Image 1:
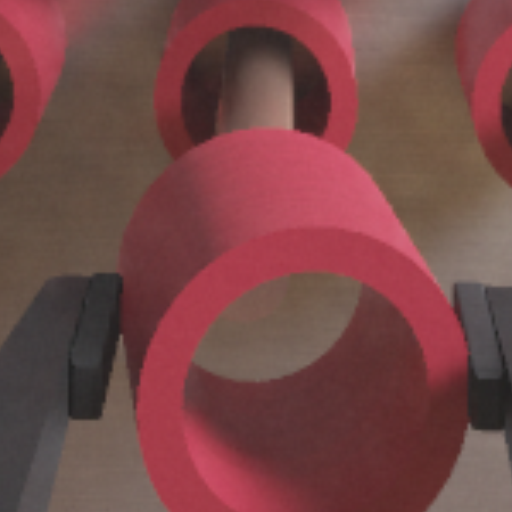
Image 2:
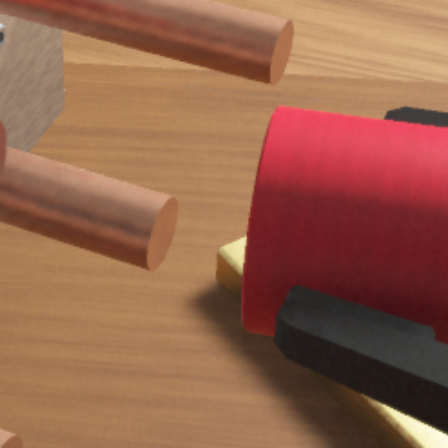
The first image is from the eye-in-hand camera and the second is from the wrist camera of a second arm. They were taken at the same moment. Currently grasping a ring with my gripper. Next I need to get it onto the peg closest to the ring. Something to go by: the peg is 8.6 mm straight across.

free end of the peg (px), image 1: [242, 274]
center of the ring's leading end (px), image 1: [259, 272]
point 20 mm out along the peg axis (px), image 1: [233, 389]
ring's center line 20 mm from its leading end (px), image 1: [303, 390]
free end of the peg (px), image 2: [162, 234]
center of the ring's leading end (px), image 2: [262, 218]
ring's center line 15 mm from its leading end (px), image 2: [407, 240]
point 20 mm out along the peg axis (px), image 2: [339, 289]
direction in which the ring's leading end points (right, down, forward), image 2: [-0.95, -0.14, 0.29]
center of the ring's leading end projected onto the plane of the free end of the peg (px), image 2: [170, 190]
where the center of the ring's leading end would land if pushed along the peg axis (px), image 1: [262, 220]
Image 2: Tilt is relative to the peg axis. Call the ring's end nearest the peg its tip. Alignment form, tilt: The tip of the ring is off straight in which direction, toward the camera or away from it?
The tip is off straight by 7° toward the camera.
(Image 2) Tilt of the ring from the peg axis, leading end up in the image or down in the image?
down
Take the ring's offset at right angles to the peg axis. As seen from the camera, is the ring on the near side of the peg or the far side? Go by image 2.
near
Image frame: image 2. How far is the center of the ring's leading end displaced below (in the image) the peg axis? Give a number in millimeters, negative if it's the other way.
-4.8
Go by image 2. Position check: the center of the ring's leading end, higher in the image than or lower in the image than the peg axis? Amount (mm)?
higher, 4.8 mm
